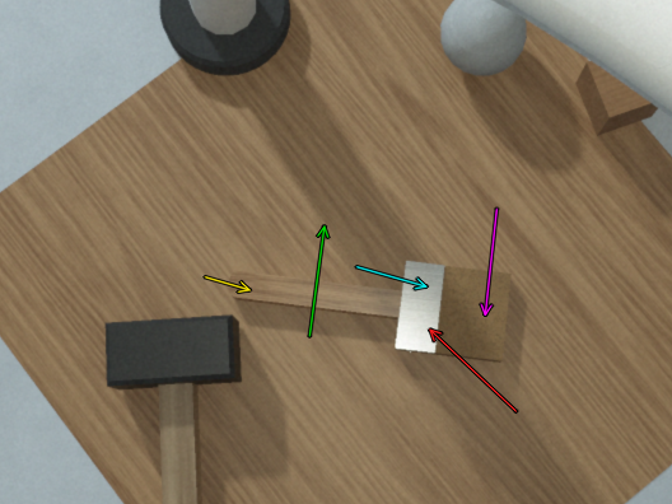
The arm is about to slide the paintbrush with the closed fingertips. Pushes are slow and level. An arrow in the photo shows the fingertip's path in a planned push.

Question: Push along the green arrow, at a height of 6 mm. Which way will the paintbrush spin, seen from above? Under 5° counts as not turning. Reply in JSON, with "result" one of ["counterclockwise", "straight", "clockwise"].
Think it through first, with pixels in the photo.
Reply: The push goes from [309, 336] to [324, 226].
In the photo, it goes mostly up.
The center of mass is at [402, 305].
The push's line passes left of the center of mass.
Pushing up, left of the center of mass, turns it clockwise.
Answer: {"result": "clockwise"}
